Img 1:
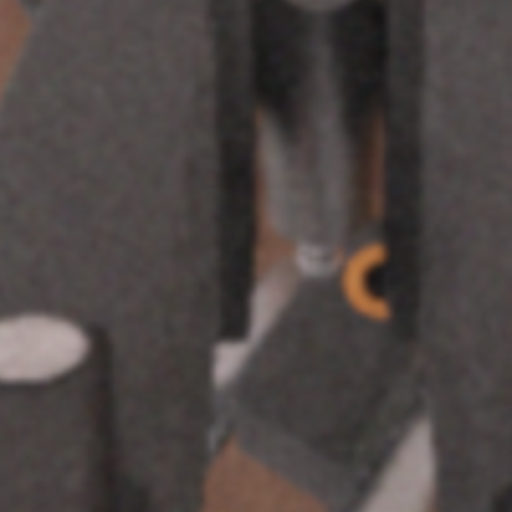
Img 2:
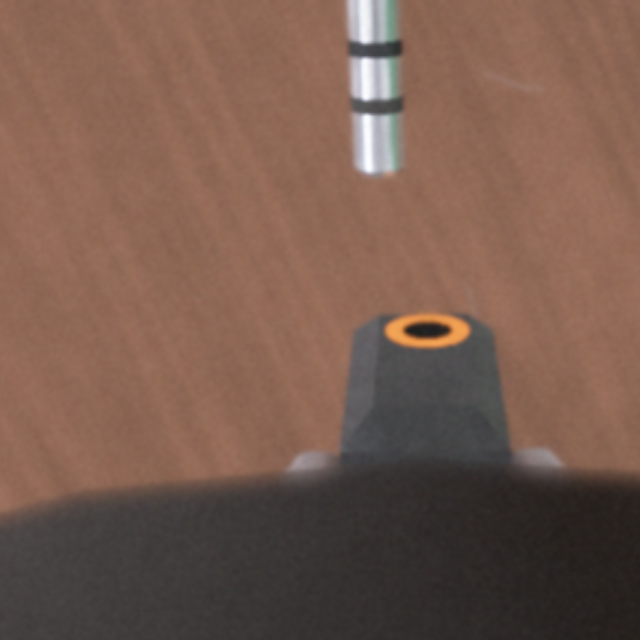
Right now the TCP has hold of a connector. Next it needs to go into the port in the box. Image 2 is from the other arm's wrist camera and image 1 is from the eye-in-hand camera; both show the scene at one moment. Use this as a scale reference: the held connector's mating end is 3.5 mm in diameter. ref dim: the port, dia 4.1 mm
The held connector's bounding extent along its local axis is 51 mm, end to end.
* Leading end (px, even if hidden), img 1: (318, 260)
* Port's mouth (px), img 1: (382, 281)
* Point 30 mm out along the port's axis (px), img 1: (392, 148)
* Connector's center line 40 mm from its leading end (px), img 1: (319, 46)
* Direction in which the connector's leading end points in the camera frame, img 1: [0.05, 0.51, 0.86]
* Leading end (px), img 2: (379, 172)
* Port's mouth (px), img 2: (427, 330)
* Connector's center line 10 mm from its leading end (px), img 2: (374, 16)
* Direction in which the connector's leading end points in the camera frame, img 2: [0.00, 0.85, 0.53]
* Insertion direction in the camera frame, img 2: [0.00, 0.85, 0.53]
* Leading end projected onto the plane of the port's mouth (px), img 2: (386, 360)
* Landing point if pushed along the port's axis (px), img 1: (319, 315)

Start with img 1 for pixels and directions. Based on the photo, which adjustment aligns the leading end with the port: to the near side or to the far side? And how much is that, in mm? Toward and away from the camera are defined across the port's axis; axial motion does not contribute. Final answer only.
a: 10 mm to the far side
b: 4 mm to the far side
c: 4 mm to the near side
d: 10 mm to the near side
b

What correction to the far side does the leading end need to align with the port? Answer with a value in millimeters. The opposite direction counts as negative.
4

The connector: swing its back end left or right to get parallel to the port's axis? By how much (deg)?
0°
